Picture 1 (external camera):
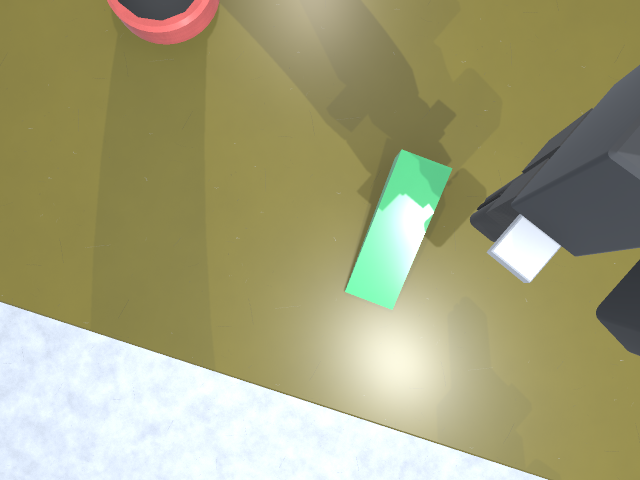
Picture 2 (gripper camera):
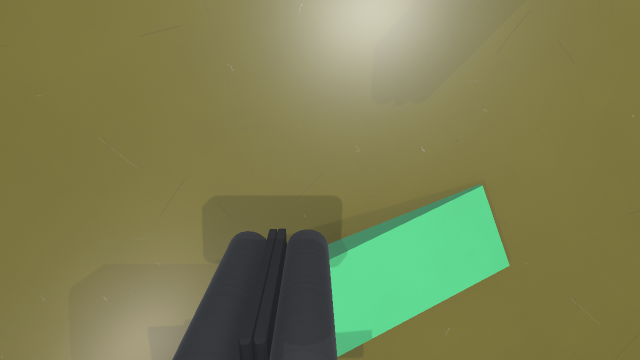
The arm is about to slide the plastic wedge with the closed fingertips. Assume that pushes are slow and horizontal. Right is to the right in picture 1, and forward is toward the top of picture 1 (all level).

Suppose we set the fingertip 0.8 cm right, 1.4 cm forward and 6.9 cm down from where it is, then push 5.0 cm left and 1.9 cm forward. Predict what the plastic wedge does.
It slides, and turns counterclockwise by about 35° (seen from above).
